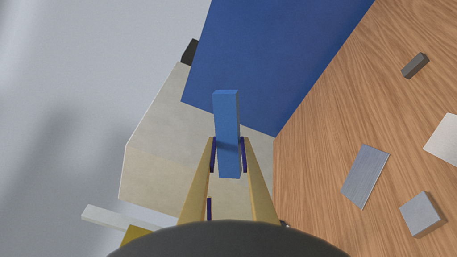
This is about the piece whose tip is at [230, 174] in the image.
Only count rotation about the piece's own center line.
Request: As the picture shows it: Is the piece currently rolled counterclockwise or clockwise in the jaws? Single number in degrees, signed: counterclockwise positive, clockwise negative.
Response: -11

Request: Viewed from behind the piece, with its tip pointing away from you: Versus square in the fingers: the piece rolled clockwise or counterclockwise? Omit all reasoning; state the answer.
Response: Clockwise

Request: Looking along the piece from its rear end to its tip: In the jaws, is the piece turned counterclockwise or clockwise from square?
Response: Clockwise

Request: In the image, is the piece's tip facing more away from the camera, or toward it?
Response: Away

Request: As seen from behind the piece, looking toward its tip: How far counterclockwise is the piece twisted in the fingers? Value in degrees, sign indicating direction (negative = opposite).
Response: -11
